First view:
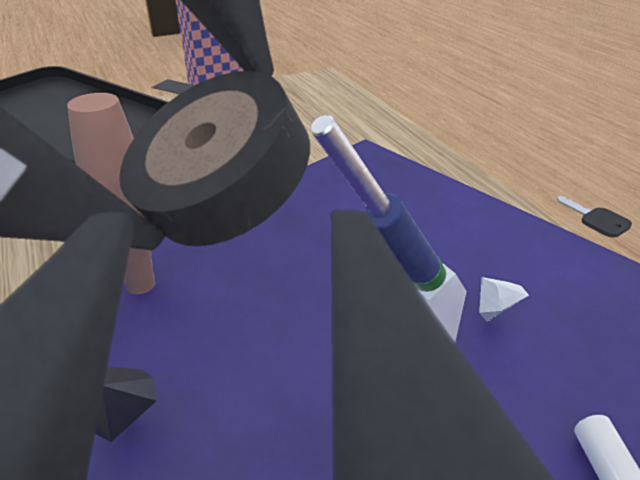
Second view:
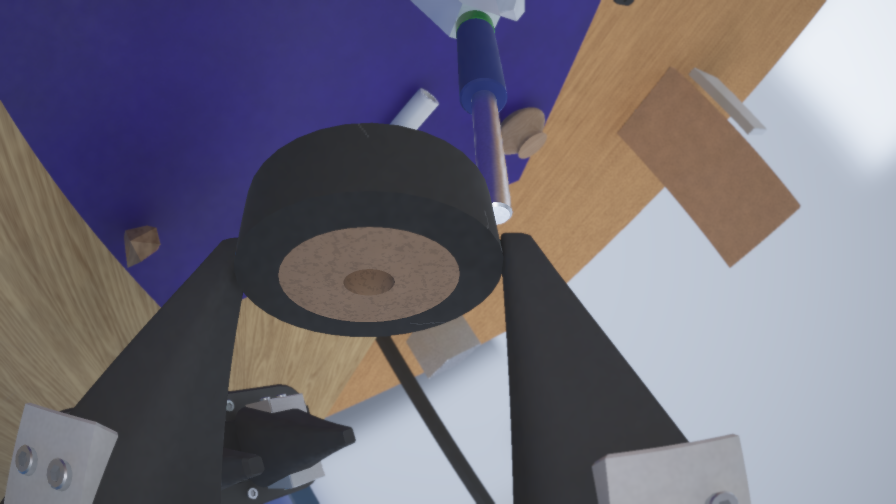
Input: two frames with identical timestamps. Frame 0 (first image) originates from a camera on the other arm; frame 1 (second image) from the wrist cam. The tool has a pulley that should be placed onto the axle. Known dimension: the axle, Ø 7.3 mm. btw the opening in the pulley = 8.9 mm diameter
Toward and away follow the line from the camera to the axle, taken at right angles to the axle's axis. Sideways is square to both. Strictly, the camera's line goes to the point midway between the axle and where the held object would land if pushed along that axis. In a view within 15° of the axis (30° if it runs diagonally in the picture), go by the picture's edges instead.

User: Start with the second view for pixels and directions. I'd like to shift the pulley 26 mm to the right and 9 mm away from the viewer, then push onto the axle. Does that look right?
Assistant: Not yet. Swing the pulley's tail end 6.1° to the left, pivoting on its leading end. Then make that move, and guide it straight on.
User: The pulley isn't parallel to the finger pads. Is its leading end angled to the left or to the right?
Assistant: left
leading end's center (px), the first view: (230, 174)
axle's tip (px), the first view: (321, 124)
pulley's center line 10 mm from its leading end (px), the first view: (210, 148)
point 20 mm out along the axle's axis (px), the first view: (284, 72)
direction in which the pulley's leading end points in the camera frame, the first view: [0.37, 0.57, 0.73]
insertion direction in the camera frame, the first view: [0.45, 0.50, 0.74]
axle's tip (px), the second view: (496, 215)
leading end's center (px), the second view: (368, 215)
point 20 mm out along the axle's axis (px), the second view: (503, 294)
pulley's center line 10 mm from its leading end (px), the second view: (368, 259)
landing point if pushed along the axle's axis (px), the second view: (373, 184)
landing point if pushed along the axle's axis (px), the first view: (248, 192)
